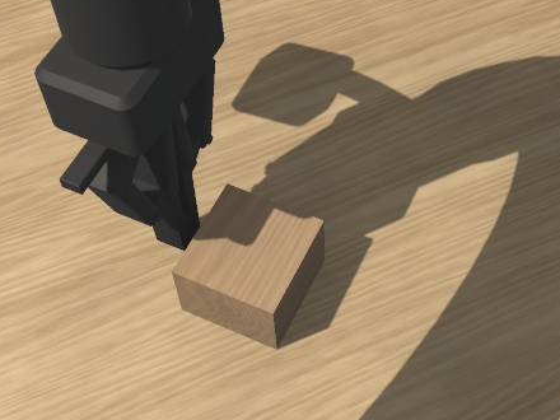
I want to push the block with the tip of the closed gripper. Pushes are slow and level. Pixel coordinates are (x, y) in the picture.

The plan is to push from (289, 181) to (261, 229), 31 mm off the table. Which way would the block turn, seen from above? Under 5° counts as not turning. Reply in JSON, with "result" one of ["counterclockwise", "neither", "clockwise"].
{"result": "neither"}
